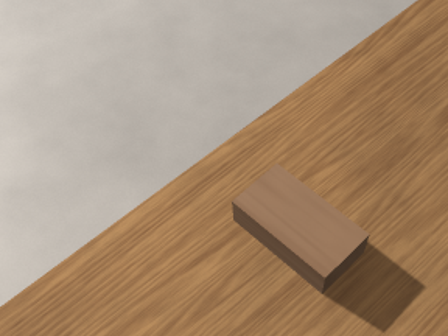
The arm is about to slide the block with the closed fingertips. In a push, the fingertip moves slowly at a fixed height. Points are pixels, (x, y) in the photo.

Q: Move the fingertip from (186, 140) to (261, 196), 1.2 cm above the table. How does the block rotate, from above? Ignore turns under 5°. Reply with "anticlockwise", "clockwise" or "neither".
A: neither
